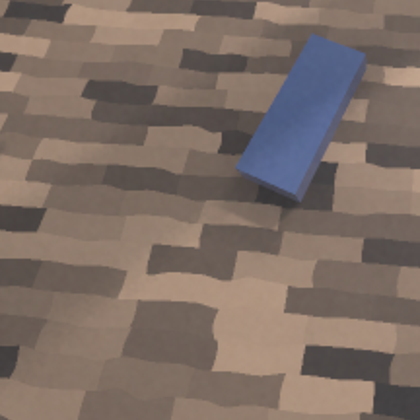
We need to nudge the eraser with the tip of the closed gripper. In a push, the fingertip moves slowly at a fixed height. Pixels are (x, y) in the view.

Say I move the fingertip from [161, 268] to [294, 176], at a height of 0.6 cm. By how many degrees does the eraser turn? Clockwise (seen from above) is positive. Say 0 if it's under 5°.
-17
